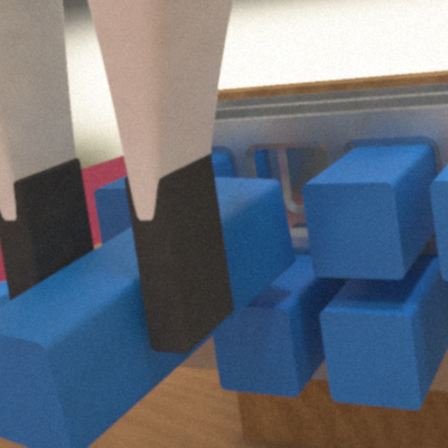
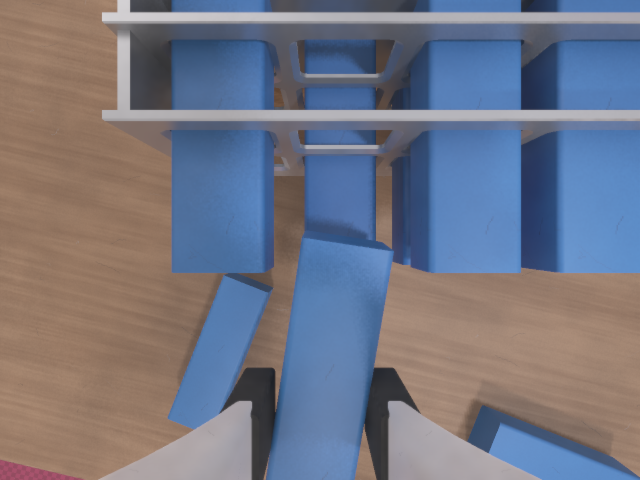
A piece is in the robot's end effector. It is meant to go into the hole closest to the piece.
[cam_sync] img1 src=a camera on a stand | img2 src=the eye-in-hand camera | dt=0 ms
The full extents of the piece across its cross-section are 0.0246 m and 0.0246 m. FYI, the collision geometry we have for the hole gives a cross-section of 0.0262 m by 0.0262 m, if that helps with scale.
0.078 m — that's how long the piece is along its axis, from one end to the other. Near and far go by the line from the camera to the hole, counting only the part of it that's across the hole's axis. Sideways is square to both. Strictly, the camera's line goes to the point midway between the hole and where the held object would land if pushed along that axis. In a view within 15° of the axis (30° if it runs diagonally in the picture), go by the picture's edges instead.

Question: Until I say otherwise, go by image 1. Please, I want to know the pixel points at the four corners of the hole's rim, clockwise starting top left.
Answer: (249, 150), (324, 147), (336, 230), (260, 230)
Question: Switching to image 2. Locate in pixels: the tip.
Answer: (345, 239)
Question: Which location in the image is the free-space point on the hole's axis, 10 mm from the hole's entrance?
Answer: (343, 178)
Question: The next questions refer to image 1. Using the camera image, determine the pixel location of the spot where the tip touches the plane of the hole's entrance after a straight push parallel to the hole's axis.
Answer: (293, 190)
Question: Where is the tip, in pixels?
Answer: (252, 219)
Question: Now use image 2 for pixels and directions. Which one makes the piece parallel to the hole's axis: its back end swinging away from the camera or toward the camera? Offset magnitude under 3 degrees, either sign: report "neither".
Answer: toward
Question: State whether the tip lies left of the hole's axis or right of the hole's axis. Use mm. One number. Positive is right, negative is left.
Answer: 0.6
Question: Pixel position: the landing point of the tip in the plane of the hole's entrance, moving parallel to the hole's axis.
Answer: (345, 143)
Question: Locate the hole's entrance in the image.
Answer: (343, 143)
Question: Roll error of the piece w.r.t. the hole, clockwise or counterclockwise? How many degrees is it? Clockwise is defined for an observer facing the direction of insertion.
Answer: 0 degrees
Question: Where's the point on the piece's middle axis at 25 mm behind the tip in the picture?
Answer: (332, 323)
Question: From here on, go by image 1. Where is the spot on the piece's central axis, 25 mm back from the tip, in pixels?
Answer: (194, 262)
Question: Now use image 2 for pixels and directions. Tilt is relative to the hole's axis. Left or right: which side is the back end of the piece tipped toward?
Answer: Left
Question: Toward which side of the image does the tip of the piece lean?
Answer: Right
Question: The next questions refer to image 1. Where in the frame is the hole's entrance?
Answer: (291, 190)
